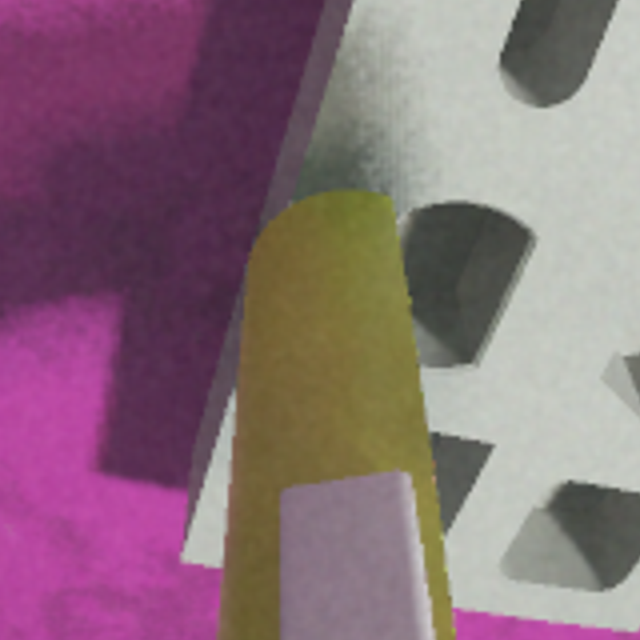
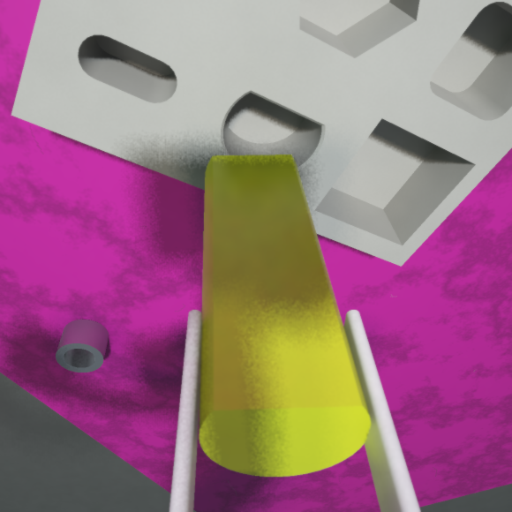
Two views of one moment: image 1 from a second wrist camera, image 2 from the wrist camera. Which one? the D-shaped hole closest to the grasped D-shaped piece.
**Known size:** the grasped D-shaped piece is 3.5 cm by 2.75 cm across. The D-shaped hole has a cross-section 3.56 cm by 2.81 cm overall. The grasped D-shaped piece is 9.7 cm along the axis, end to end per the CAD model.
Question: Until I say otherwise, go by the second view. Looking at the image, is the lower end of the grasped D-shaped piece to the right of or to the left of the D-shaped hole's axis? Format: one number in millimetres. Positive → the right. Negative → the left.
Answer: -10.7
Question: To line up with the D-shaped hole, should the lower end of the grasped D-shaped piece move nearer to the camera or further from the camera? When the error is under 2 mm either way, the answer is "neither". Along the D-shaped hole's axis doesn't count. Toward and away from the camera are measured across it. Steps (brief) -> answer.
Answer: The second view: leading end at [251, 178], D-shaped hole at [272, 134]
The first view: leading end at [347, 278], D-shaped hole at [449, 292]
Let g be the gap along the axis, d the offset away from the second view's camera, and s the offset to the right in the second view
s ≈ -10.7 mm
In the second view it looks 13.7 mm out along the axis: 0.47 g + 0.88 d + 0.06 s = 13.7
In the first view it looks -16.8 mm across the axis (right is positive): -0.99 d + 0.13 s = -16.8
Solving: g = 1.4 mm, d = 15.6 mm
Final answer: Nearer
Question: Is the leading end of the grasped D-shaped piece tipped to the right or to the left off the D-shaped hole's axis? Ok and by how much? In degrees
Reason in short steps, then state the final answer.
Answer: Leading end at [251, 178]
50 mm back along its center line: [263, 271]
If it were straight, that would be at [264, 271]
The difference has a component of 1.3 px to the left
At about 3.48 px/mm, that's 1.3 / 3.48 = 0.4 mm
Its back end leans asin(0.4 / 50) = 0° that way
Final answer: 0°
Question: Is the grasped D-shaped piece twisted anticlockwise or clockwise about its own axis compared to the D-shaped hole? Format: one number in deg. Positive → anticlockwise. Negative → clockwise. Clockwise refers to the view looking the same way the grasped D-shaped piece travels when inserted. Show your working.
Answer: Across its leading end, its midline runs from [205, 178] to [297, 177]
Matched to the D-shaped hole, that would run from [209, 160] to [291, 194]
So it's rolled about 26° anticlockwise
Final answer: 26
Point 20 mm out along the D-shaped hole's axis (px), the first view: [464, 361]
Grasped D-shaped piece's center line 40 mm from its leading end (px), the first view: [357, 431]
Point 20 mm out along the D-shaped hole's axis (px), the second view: [279, 162]
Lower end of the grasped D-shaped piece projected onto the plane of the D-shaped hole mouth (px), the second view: [251, 176]
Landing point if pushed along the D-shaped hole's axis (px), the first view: [347, 274]
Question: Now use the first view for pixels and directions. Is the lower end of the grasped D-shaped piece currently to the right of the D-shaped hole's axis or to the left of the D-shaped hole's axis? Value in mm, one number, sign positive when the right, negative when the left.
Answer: -17.4
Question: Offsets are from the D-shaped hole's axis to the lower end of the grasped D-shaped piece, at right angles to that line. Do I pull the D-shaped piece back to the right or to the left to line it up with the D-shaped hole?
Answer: right
